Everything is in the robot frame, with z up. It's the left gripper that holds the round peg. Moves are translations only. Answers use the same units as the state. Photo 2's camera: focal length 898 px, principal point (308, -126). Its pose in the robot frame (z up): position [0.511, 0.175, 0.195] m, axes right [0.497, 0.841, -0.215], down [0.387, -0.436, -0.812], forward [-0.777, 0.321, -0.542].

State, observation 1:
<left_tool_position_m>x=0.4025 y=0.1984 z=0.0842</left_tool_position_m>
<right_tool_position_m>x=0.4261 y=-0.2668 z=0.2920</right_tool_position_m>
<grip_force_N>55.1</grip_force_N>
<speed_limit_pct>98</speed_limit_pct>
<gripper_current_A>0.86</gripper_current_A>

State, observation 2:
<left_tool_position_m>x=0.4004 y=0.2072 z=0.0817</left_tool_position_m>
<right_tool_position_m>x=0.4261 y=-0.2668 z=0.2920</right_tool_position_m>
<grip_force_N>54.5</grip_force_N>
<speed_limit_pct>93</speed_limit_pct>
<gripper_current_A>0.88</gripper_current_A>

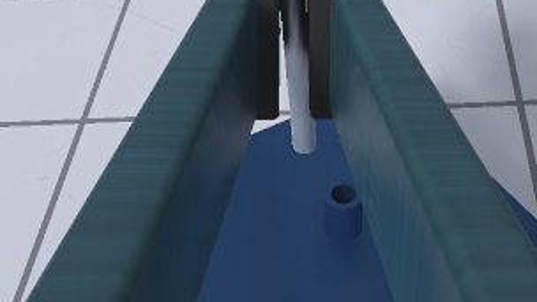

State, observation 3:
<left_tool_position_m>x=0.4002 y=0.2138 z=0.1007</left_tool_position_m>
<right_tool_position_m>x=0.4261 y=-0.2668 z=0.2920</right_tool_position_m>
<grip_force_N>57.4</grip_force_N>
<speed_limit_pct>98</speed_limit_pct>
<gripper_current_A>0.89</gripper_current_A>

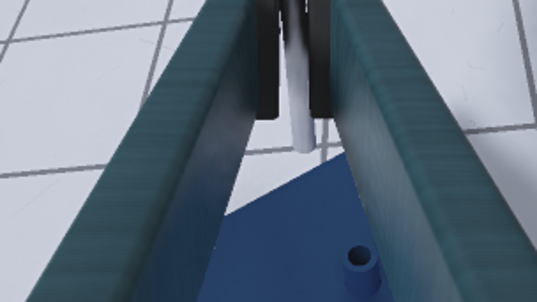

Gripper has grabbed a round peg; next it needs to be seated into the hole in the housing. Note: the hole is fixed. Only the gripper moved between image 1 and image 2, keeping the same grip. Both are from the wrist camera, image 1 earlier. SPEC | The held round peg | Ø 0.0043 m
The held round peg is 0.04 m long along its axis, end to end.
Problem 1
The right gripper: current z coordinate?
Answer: 0.2920

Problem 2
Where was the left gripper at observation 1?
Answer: x=0.4025 y=0.1984 z=0.0842
